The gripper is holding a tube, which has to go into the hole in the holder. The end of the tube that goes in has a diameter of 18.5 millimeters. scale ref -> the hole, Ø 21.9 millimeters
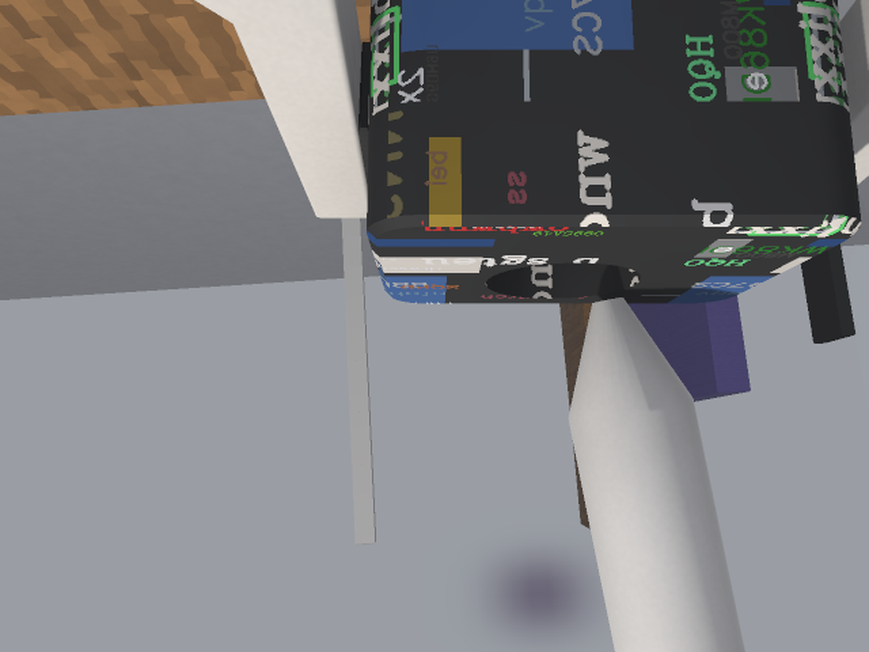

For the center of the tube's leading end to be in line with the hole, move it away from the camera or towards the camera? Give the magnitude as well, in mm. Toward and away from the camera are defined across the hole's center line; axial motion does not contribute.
towards, 7.8 mm
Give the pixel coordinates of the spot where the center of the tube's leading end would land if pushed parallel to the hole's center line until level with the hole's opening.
(607, 292)
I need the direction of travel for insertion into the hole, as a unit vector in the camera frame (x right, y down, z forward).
[0.00, -0.99, 0.17]
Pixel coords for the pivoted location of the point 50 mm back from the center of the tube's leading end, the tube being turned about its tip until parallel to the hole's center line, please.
(622, 650)
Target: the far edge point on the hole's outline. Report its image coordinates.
(564, 298)
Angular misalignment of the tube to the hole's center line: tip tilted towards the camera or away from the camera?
towards
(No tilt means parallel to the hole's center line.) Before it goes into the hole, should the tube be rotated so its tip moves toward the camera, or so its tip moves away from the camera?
It should be rotated so its tip moves away from the camera.
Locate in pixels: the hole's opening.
(561, 282)
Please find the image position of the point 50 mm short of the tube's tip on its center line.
(673, 627)
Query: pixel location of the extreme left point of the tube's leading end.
(592, 303)
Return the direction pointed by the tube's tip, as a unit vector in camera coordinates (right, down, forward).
[-0.19, -0.98, 0.03]
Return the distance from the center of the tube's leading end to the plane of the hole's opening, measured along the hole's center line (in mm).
1.3 mm
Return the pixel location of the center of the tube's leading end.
(607, 300)
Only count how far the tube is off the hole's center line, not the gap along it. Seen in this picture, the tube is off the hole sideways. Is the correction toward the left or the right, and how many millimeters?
Toward the left, 6.5 mm
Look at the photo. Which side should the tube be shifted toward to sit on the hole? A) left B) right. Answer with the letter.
A
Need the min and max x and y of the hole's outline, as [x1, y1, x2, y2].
[485, 263, 640, 298]
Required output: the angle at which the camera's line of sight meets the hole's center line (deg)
77°
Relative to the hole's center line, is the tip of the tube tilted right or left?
left
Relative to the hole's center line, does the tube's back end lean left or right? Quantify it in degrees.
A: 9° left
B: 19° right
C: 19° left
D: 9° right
D
